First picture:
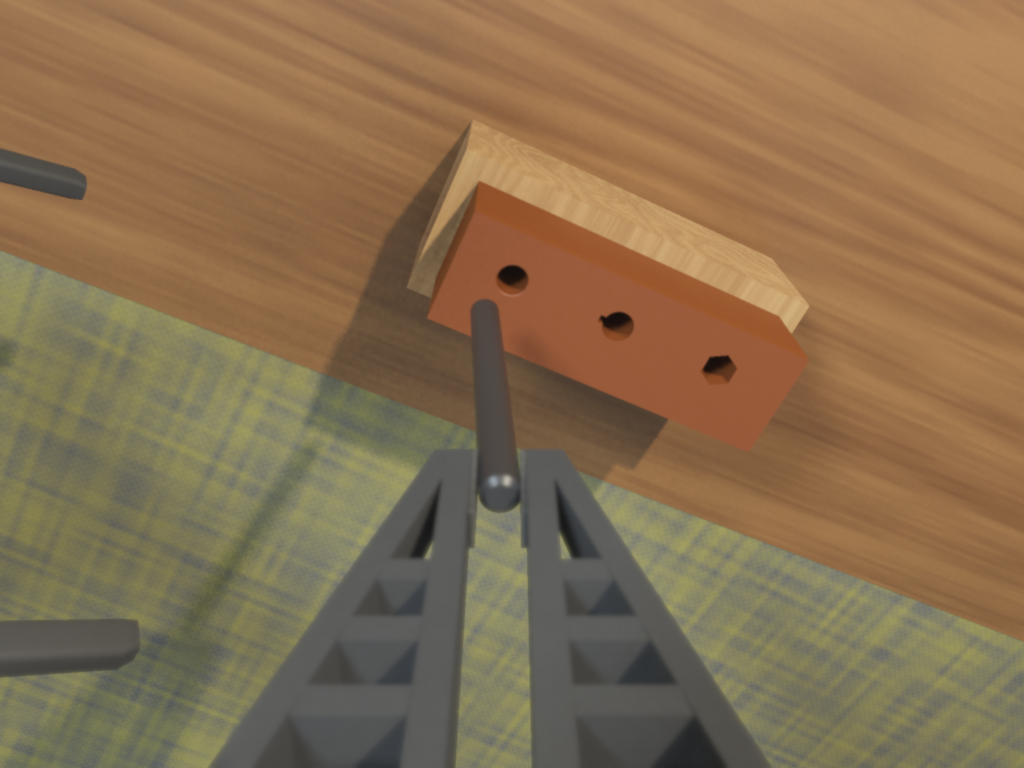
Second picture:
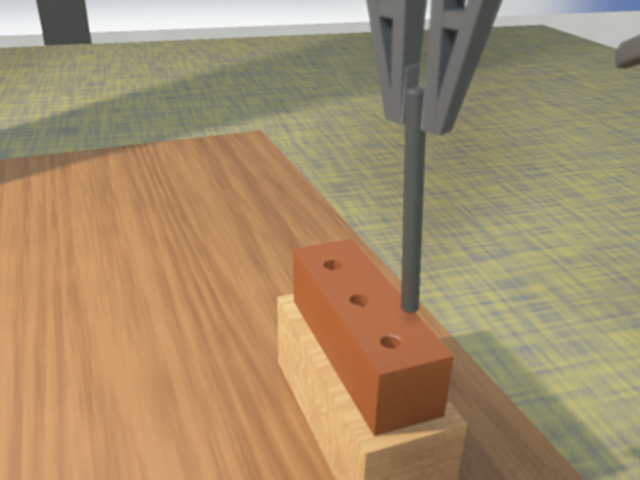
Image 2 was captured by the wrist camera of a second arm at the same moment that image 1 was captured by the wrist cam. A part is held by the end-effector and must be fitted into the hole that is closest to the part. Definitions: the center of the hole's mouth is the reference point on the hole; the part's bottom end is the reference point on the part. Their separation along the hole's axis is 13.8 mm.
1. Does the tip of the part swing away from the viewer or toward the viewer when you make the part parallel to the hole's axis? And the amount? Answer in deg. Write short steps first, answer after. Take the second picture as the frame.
If it were straight, the part would be seen about 55° from end-on
It's seen about 56° from end-on
Its tail end leans 56 - 55 = 1° away from the viewer, so its tip points toward the viewer
So: Away, 1°
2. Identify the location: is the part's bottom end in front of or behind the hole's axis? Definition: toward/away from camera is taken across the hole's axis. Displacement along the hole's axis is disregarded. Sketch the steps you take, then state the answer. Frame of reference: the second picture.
The second picture: tip at (409, 309), hole at (390, 341)
The first picture: tip at (484, 310), hole at (512, 280)
Let g be the gap along the axis, d the offset away from the second picture's camera, and s the offset to the right in the second picture
s ≈ 4.7 mm
In the second picture it looks 9.5 mm out along the axis: 0.79 g + 0.61 d - 0.01 s = 9.5
In the first picture it looks -5.1 mm across the axis (right is positive): 0.57 d - 0.82 s = -5.1
Solving: g = 13.8 mm, d = -2.2 mm
So: In front
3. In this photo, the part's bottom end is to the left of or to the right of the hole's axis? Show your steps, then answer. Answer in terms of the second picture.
Tip at (409, 309), hole at (390, 341)
Gap along the axis ≈ 13.8 mm
Pushed straight in, it lands at (405, 348)
Its miss has a component of 15.8 px to the right
Scale that way ≈ 3.39 px/mm
Offset = 15.8 / 3.39 = 4.7 mm
So: Right
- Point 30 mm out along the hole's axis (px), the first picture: (512, 342)
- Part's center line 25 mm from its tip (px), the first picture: (489, 366)
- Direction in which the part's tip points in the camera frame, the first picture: [-0.06, -0.43, 0.90]
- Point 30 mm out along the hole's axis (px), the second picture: (398, 255)
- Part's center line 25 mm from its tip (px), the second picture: (412, 231)
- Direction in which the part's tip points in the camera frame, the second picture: [0.04, 0.89, 0.46]
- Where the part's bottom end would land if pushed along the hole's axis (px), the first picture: (486, 284)
